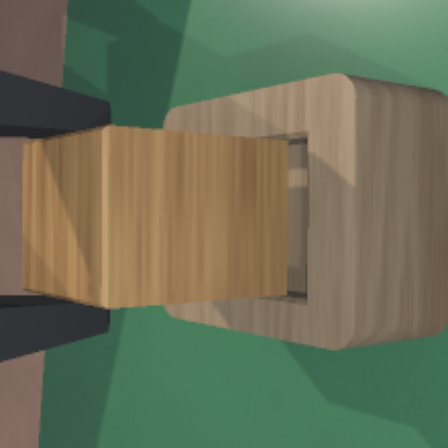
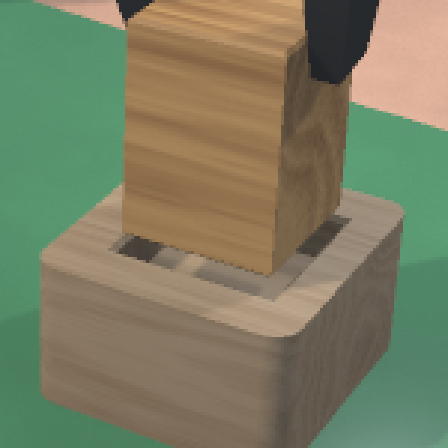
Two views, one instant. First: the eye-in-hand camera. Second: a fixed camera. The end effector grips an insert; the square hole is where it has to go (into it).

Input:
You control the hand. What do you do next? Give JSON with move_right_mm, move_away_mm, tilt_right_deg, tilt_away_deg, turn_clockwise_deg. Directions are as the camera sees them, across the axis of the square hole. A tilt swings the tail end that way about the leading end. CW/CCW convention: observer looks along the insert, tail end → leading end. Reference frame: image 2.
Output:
{"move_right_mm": 0.0, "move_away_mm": -0.1, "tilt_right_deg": 0, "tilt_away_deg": 0, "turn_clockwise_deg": 0}

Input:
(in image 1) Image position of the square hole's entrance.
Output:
[243, 217]

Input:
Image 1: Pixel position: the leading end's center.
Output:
[234, 217]

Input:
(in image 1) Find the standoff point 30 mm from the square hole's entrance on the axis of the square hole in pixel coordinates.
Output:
[119, 217]

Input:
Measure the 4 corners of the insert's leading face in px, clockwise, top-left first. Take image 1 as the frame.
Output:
[190, 156], [287, 145], [286, 290], [189, 278]

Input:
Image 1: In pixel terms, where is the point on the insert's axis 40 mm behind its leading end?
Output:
[58, 216]

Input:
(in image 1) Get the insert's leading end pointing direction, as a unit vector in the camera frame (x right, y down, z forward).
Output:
[0.86, 0.00, 0.50]

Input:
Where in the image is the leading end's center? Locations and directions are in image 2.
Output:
[232, 221]

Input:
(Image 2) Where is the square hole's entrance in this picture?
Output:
[231, 234]

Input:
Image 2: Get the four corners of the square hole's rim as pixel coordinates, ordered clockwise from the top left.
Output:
[114, 248], [195, 178], [345, 220], [271, 297]

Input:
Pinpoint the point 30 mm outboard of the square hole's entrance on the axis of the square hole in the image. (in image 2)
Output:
[240, 76]

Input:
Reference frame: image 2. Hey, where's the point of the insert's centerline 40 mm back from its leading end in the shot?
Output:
[245, 5]

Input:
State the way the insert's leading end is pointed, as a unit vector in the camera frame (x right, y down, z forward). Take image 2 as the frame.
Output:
[0.02, 0.86, 0.51]

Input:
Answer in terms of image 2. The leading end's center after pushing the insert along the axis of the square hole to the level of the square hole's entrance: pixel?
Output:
[231, 234]

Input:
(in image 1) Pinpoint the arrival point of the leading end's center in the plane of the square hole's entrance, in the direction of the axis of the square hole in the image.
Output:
[244, 217]
